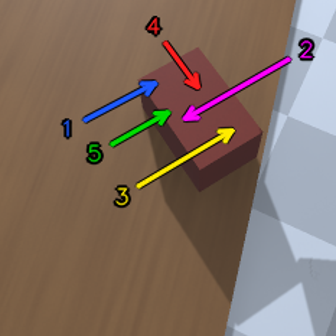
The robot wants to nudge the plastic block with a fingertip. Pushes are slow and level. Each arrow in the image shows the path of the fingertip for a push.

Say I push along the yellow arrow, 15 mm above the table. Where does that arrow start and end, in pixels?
From [138, 185] to [232, 130]

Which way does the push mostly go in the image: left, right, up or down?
right

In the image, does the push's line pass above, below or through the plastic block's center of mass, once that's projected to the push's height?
Below it

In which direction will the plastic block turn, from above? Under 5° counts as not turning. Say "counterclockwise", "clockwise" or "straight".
counterclockwise
